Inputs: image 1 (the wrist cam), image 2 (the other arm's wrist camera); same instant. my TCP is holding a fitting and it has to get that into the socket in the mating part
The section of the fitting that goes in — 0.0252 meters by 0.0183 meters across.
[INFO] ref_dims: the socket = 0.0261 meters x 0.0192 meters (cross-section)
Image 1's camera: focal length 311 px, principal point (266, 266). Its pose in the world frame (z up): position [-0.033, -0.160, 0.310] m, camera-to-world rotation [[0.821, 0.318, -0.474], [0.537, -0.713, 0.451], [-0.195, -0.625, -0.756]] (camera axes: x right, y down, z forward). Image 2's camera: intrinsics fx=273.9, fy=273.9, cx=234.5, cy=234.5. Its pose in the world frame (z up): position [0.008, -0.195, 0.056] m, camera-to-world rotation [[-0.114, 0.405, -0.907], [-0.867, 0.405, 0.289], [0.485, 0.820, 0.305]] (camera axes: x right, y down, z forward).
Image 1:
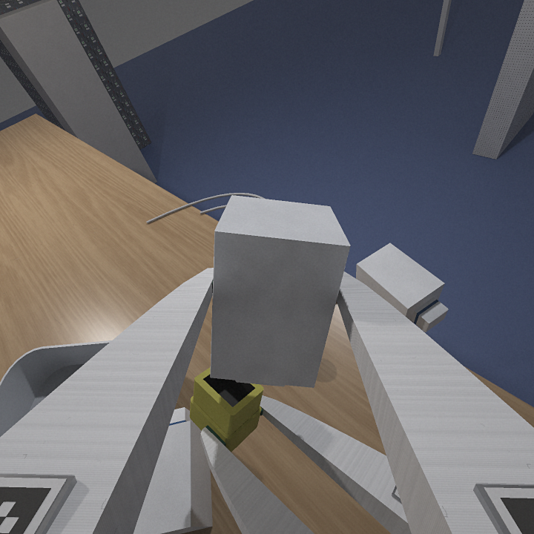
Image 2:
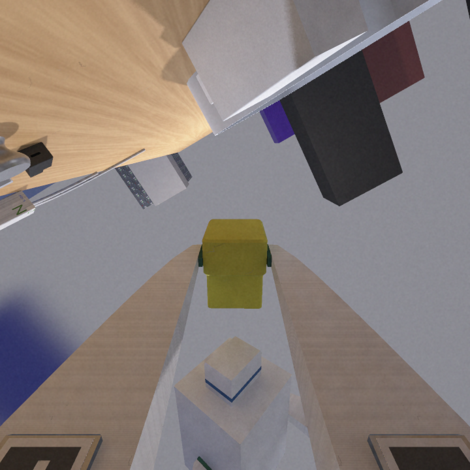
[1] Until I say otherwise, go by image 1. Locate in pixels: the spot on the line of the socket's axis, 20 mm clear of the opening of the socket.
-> (232, 360)

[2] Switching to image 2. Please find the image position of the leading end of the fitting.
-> (233, 356)

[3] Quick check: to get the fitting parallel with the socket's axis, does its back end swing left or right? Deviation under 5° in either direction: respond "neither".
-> neither

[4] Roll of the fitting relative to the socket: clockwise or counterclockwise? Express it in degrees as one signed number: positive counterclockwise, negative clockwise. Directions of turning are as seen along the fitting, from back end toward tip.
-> 39

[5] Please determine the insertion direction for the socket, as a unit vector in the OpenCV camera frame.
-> [0.00, -0.95, -0.32]

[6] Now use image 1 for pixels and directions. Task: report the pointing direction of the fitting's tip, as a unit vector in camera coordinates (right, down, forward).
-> [-0.11, 0.88, 0.47]

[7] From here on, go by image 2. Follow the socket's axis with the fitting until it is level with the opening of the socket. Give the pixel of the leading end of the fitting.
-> (233, 311)

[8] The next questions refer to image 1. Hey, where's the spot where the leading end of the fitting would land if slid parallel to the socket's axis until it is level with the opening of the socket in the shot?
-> (253, 404)

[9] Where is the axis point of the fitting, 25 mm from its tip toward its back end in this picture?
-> (265, 334)

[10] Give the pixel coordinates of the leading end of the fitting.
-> (260, 371)

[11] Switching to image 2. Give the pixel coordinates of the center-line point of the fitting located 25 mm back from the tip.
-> (234, 390)

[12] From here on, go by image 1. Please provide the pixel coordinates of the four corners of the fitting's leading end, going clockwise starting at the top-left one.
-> (240, 357), (282, 361), (283, 386), (236, 382)

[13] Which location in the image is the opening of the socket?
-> (229, 383)

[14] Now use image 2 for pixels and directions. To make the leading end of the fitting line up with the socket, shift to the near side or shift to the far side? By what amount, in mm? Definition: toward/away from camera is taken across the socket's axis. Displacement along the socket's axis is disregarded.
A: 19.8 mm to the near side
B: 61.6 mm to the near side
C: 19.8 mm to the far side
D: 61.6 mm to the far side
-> C

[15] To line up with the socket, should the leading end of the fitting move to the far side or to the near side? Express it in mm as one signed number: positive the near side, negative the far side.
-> -19.8

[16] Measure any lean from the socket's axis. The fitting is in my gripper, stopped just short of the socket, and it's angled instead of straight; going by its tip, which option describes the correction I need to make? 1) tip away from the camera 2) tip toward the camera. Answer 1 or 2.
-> 1

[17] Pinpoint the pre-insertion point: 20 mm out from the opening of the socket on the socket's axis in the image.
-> (235, 321)

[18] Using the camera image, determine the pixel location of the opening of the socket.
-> (235, 290)

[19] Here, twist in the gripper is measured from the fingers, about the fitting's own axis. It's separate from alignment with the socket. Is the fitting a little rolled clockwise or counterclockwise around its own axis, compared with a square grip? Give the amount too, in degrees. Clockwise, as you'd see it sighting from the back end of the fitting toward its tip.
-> 0°
